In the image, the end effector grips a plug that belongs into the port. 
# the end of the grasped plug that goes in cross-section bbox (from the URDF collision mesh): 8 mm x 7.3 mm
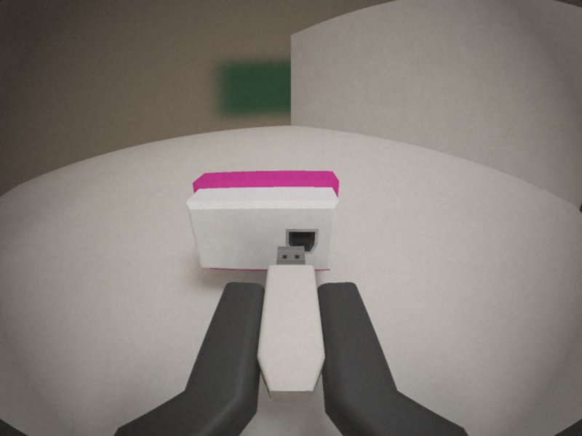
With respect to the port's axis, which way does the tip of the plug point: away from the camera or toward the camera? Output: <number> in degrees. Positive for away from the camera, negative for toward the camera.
0
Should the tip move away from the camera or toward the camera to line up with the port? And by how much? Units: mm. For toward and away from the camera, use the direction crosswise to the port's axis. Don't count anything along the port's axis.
Toward, 1 mm
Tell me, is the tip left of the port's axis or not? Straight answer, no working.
Yes
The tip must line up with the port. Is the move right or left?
Right
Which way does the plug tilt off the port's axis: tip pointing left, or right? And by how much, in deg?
0°
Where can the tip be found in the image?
(290, 255)
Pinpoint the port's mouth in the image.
(301, 241)
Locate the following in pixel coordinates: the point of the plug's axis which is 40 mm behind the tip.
(290, 378)
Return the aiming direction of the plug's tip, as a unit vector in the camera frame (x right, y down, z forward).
[0.00, -0.45, 0.89]
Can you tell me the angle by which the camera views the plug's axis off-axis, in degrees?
36°
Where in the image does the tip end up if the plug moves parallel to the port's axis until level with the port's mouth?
(290, 243)
